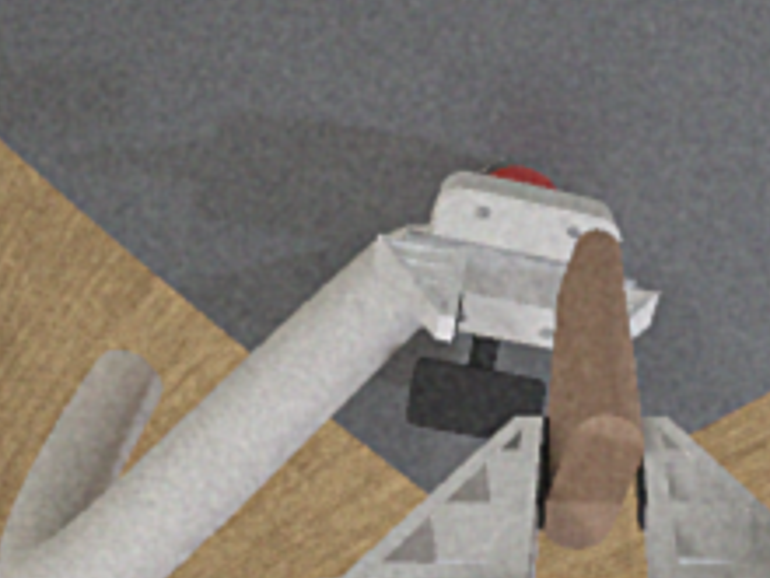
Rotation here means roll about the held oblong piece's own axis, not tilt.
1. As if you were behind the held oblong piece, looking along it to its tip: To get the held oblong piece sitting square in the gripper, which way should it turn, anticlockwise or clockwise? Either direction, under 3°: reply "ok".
anticlockwise
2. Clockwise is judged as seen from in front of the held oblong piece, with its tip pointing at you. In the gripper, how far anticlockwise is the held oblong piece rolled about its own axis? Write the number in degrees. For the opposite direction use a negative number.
18
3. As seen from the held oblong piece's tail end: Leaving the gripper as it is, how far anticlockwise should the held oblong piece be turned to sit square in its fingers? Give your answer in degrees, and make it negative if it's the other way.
18
